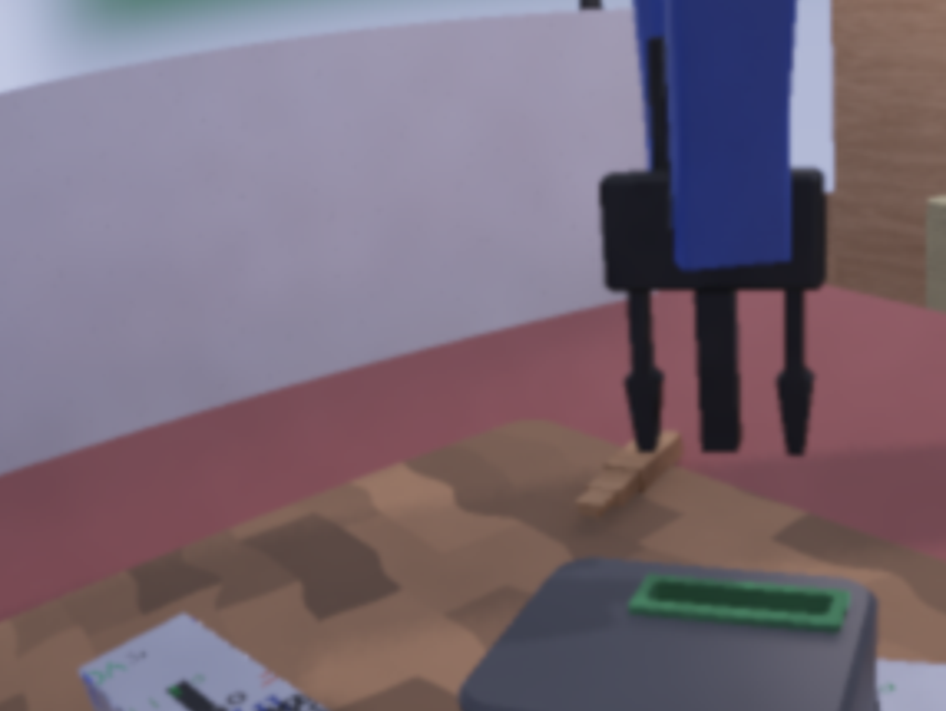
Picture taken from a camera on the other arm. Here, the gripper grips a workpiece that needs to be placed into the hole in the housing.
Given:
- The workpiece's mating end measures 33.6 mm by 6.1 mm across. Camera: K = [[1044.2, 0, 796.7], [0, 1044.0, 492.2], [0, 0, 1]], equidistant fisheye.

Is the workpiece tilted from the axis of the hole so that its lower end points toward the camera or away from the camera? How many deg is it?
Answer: 0°

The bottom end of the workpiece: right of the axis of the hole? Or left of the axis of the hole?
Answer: Left

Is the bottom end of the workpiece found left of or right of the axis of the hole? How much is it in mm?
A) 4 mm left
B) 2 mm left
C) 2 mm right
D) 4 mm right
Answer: B

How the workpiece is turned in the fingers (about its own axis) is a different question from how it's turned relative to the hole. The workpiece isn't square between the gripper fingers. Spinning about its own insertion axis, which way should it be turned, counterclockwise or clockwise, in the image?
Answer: counterclockwise

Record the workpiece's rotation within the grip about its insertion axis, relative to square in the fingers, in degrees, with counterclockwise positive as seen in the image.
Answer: -20°

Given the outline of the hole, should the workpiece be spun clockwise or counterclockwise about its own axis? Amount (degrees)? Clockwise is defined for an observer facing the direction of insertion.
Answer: Clockwise, 7°

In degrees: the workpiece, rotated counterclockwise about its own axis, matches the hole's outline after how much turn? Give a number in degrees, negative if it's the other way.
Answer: -7

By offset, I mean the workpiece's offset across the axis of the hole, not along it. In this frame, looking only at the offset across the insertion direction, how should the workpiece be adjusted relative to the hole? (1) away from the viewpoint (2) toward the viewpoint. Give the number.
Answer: 2

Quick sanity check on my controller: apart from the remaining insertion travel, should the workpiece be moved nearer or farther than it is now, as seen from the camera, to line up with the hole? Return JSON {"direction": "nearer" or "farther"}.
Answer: {"direction": "nearer"}

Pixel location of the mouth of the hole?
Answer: [738, 597]

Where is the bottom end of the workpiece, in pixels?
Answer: [721, 448]

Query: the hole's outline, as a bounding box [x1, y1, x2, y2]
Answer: [643, 580, 834, 615]

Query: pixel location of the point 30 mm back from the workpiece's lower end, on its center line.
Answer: [715, 285]

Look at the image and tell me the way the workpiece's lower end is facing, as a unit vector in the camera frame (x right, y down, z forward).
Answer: [0.01, 0.91, 0.42]

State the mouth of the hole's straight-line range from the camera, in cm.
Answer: 19.5 cm

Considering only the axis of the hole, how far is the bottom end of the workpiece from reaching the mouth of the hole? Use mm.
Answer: 28 mm

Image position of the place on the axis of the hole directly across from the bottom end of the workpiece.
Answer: [731, 459]
